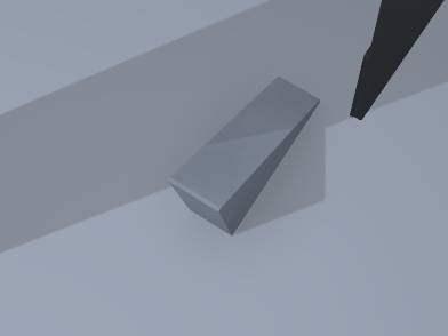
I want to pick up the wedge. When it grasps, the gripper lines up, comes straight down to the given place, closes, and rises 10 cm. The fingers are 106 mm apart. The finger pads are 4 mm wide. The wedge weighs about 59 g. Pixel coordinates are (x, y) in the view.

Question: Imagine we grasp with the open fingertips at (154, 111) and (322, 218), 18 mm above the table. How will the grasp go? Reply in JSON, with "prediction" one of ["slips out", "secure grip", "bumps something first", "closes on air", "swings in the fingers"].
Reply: {"prediction": "secure grip"}
